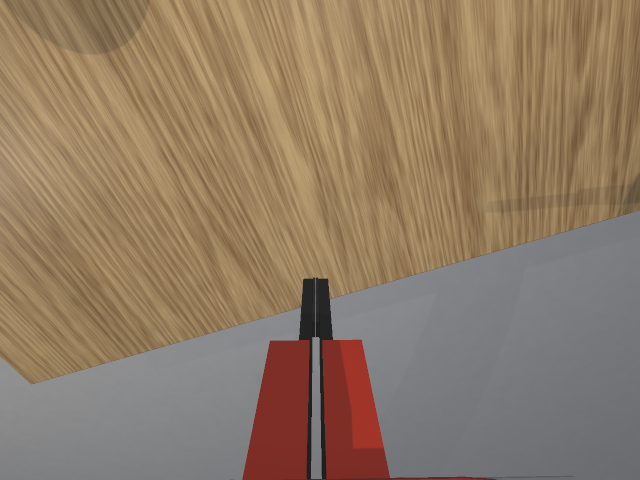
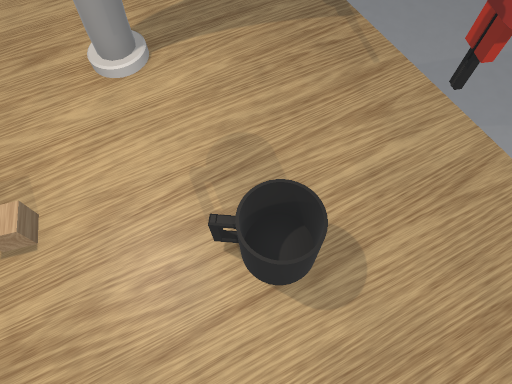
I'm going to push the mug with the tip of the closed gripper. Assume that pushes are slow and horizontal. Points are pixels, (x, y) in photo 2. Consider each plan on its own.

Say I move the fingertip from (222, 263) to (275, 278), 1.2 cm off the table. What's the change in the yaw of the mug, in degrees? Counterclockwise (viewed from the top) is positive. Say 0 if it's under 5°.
32

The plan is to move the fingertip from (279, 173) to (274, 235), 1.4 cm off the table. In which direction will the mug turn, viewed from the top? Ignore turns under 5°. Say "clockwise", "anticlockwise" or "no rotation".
no rotation

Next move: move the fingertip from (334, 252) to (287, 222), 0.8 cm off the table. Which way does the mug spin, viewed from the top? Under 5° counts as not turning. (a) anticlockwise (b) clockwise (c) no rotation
a

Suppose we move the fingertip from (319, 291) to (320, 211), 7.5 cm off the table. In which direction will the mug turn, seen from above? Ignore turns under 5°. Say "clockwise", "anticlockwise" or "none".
anticlockwise

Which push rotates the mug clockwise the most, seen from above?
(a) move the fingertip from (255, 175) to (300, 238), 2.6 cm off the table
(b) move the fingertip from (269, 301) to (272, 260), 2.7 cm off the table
(a)

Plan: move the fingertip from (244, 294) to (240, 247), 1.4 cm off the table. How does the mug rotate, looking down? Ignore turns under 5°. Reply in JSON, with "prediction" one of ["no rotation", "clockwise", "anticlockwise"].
{"prediction": "clockwise"}

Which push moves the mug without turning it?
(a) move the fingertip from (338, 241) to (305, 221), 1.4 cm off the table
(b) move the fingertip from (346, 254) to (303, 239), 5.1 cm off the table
(b)
